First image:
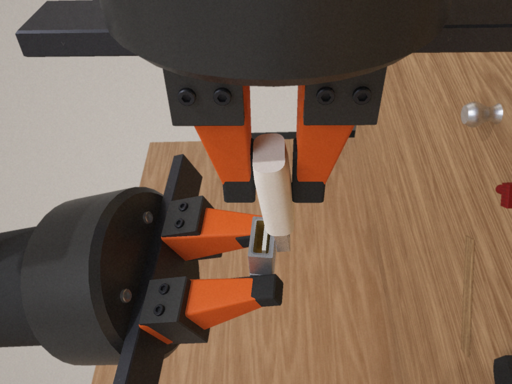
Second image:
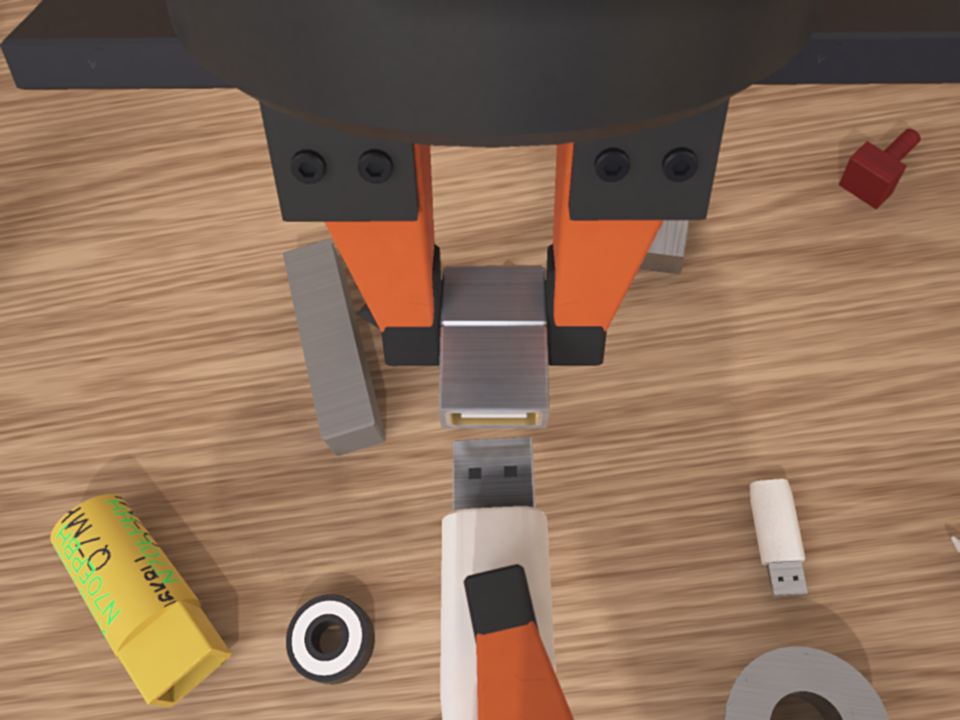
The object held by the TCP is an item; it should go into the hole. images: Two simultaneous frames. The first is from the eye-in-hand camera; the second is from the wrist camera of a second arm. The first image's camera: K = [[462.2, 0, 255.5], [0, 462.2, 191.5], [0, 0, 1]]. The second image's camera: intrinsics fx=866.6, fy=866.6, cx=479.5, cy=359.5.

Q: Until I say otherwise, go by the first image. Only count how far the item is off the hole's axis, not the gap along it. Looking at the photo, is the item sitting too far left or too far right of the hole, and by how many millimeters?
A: Too far right, 7.2 mm
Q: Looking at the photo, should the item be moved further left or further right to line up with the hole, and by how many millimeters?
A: Further left, 7.2 mm
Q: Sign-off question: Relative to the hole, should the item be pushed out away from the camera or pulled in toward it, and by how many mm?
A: Out away from the camera, 0.7 mm
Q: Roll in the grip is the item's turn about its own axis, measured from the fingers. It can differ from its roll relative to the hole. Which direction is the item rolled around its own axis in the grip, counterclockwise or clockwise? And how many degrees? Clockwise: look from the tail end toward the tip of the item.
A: 0°
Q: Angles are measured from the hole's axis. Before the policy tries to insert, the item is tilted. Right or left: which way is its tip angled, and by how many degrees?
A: Right, 6 degrees
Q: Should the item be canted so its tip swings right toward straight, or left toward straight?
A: Left
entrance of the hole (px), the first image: [262, 236]
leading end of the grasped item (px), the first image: [283, 236]
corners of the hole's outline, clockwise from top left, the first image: [256, 220], [271, 221], [268, 253], [252, 252]
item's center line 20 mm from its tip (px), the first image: [277, 201]
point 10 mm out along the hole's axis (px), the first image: [261, 221]
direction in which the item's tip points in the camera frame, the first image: [0.14, 0.60, 0.79]
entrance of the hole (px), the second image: [493, 418]
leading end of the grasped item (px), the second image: [493, 443]
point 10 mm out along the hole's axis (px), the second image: [494, 485]
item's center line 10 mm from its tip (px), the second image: [494, 505]
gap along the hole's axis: 1.4 mm
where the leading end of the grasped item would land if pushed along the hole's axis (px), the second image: [493, 435]
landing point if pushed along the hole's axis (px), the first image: [283, 238]
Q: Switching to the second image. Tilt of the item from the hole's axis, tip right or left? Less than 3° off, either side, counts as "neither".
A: neither
